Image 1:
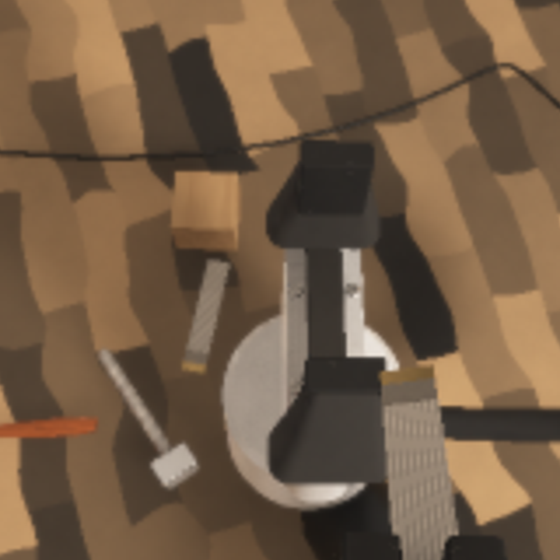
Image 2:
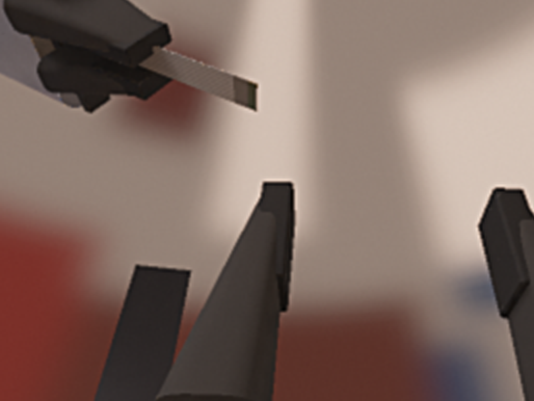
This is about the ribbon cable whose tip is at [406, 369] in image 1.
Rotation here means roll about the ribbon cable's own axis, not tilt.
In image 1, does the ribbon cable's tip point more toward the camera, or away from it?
Away

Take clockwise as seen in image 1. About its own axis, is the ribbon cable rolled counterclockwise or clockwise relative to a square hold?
Counterclockwise

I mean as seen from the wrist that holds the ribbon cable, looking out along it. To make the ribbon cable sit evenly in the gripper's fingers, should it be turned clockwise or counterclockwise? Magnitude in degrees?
12.6° clockwise
